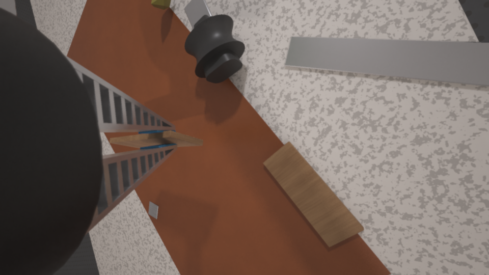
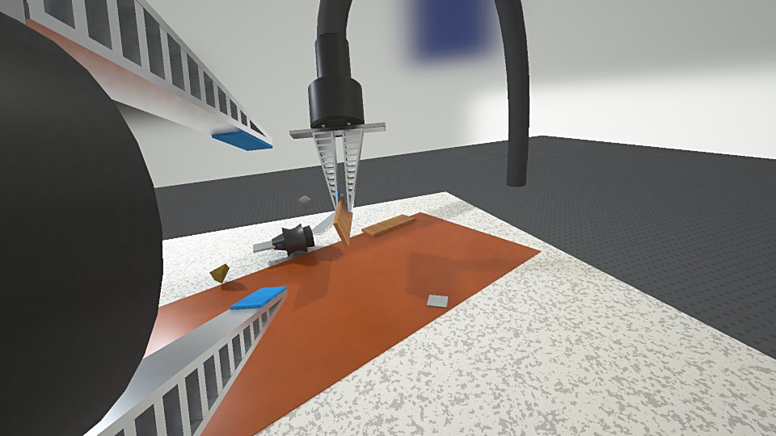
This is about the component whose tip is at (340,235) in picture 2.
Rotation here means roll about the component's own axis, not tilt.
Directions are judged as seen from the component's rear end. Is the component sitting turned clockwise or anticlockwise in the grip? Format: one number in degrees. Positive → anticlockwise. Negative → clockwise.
-17
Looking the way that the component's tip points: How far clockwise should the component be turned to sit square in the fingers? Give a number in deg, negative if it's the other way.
-17
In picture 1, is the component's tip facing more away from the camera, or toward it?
away
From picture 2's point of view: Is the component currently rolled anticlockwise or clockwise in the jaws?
anticlockwise
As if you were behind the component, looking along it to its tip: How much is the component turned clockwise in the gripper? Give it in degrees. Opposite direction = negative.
17
